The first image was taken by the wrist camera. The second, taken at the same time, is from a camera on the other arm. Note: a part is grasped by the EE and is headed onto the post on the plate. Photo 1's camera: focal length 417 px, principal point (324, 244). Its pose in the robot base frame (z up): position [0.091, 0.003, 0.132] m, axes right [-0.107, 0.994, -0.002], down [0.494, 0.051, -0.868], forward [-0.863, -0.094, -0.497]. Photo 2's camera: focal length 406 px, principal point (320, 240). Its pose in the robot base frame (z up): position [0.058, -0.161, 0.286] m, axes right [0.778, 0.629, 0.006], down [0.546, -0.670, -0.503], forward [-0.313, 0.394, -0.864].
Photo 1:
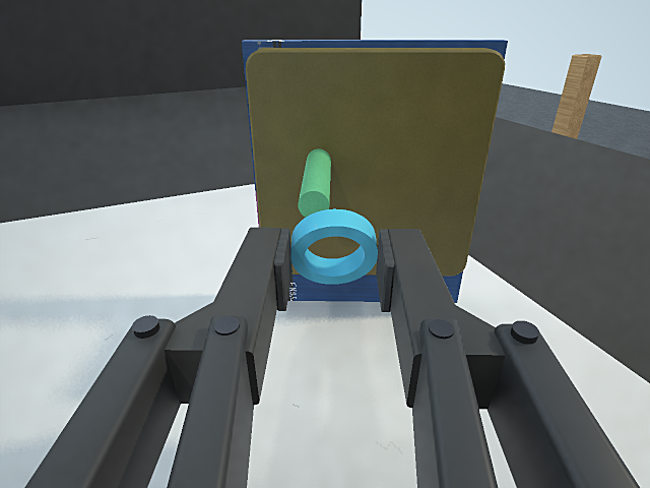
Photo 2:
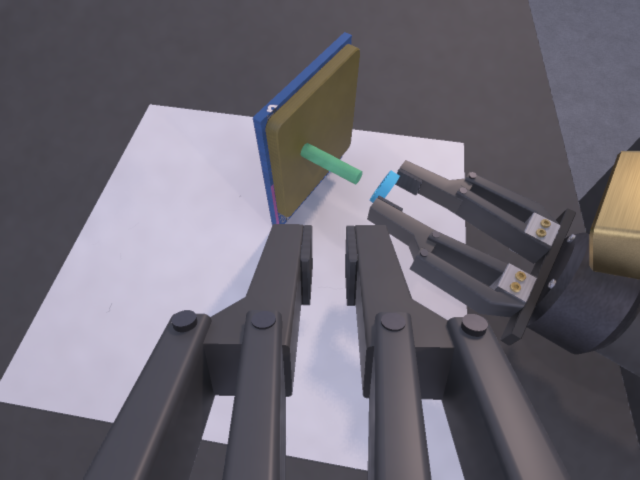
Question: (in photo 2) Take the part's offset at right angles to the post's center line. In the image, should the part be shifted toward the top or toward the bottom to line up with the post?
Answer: Toward the bottom

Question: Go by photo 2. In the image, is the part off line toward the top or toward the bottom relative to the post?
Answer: Toward the top

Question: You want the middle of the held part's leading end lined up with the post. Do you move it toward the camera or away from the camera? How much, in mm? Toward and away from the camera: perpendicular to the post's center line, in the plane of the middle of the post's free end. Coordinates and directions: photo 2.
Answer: 8 mm toward

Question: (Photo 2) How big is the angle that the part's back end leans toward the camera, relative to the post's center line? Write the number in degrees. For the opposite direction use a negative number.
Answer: -15

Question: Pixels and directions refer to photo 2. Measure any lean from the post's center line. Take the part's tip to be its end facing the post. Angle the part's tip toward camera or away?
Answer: away

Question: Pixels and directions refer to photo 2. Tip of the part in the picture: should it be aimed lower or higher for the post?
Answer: lower
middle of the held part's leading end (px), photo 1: (333, 239)
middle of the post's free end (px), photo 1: (313, 205)
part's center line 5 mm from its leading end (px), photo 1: (334, 252)
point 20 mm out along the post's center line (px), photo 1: (310, 236)
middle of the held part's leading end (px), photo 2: (379, 185)
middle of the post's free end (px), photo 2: (358, 178)
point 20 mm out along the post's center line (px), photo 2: (385, 191)
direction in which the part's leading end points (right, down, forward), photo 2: [-0.82, -0.57, -0.01]
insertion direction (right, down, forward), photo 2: [-0.83, -0.49, 0.28]
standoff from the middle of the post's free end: 13 mm
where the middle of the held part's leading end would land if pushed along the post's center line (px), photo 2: (363, 176)
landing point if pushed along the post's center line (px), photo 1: (333, 219)
